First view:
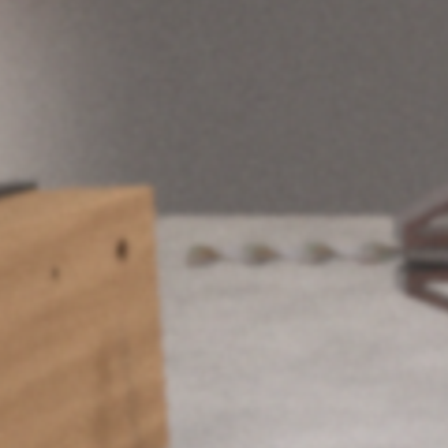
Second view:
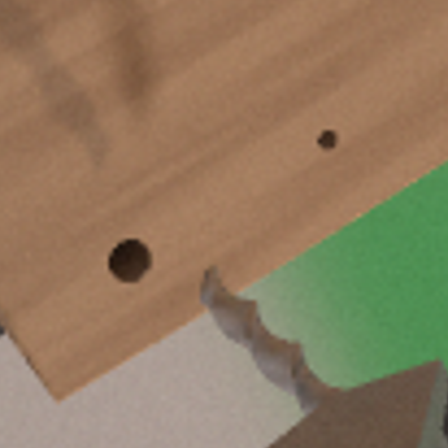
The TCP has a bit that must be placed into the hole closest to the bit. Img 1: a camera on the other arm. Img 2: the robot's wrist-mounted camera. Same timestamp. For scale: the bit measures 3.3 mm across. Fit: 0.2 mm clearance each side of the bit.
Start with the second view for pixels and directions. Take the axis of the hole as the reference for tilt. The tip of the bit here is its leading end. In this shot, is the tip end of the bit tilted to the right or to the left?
It's tilted to the right.
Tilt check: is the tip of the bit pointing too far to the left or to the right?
right
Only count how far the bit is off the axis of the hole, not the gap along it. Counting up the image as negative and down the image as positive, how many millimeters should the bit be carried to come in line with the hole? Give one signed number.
+1.3 mm
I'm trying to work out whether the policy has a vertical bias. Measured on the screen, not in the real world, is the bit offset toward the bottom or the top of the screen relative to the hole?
Top
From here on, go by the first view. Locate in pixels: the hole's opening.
(122, 251)
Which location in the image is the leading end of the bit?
(189, 255)
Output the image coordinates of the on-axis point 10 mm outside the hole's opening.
(186, 251)
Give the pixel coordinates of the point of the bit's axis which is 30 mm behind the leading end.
(401, 253)
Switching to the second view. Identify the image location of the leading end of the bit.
(209, 286)
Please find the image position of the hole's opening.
(130, 260)
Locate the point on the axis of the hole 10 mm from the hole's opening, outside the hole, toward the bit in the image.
(172, 300)
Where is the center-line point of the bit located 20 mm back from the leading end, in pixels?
(314, 390)
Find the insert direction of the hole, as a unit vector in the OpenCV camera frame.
[-0.48, -0.08, 0.88]
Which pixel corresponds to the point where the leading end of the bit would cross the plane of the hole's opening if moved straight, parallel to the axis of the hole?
(157, 241)
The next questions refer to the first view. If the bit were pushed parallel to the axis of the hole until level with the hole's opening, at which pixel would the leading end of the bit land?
(113, 256)
